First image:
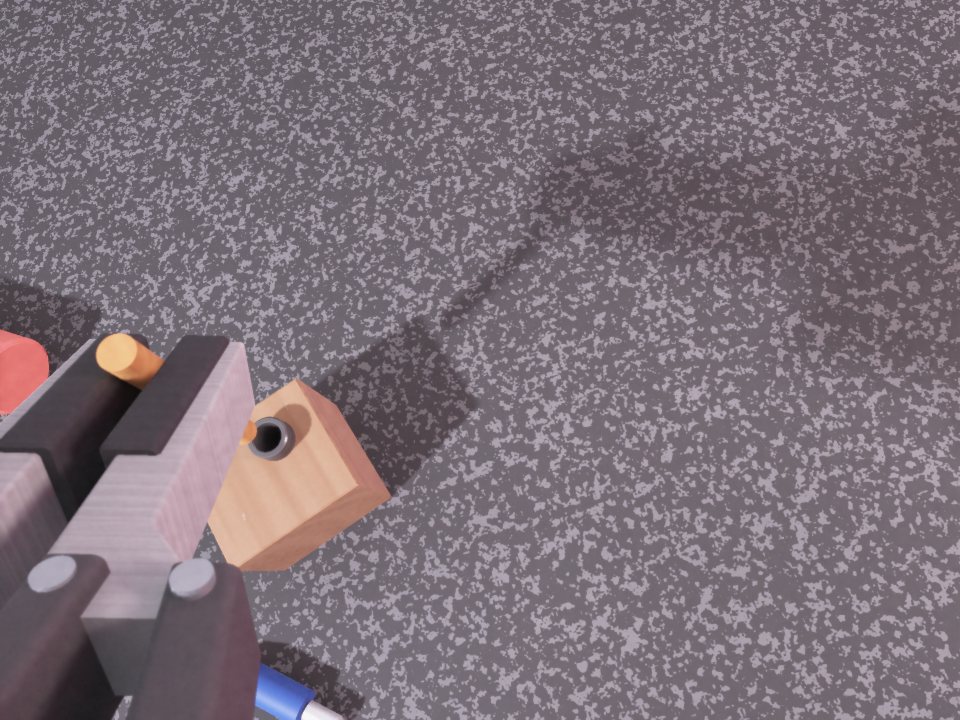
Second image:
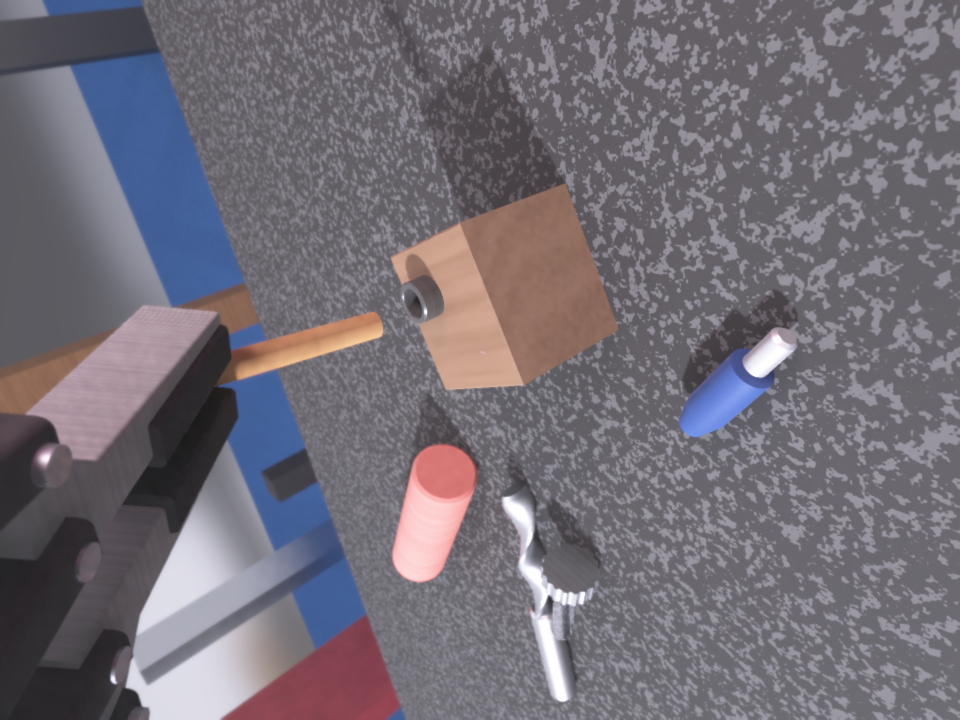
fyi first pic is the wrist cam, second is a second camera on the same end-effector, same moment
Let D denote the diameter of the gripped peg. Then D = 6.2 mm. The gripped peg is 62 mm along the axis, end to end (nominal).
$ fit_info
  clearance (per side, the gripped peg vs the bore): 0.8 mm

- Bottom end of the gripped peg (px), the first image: (244, 431)
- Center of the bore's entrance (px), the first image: (266, 436)
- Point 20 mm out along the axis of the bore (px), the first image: (230, 421)
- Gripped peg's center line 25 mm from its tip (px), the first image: (205, 408)
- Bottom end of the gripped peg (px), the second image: (375, 324)
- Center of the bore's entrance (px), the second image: (412, 303)
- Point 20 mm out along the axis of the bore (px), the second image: (341, 334)
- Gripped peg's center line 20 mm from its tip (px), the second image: (297, 347)
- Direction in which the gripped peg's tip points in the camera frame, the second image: [0.76, -0.27, 0.59]
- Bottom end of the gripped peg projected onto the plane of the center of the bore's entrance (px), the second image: (414, 307)
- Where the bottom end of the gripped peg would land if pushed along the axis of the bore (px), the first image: (263, 440)
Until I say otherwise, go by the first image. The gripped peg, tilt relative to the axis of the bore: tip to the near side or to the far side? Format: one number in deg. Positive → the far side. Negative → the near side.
7
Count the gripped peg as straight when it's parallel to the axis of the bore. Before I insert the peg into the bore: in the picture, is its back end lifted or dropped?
Lifted
